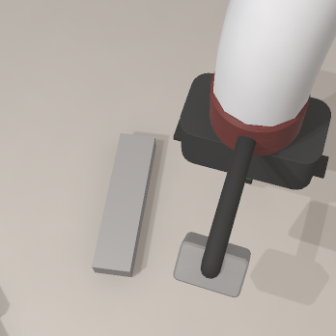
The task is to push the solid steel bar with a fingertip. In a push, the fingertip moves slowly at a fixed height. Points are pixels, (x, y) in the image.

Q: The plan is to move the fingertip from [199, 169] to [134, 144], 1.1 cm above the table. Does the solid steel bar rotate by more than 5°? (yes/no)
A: yes
